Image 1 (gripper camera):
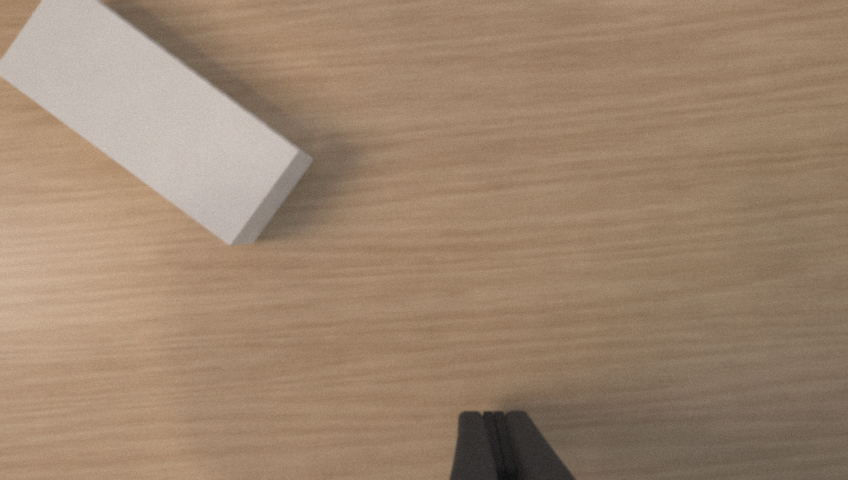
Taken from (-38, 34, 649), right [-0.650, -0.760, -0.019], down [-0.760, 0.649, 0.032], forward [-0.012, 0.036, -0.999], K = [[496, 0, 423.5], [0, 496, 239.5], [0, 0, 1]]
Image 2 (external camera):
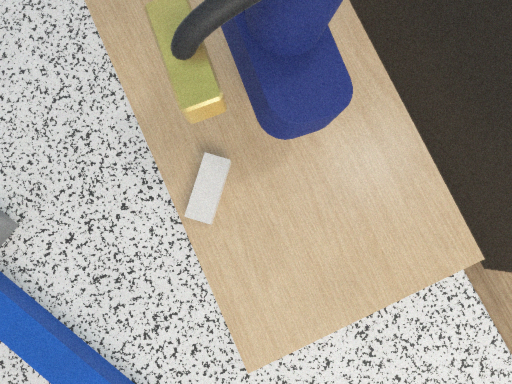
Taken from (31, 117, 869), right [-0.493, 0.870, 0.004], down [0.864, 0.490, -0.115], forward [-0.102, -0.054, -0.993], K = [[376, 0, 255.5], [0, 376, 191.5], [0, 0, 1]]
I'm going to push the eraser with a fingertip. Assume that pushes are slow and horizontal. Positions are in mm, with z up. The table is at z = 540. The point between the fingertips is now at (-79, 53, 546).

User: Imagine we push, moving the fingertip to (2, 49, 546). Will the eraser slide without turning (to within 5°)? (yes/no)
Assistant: no

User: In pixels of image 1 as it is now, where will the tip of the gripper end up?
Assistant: (253, 125)

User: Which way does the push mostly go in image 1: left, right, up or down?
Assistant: up

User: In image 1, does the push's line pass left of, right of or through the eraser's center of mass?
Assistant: Right of it
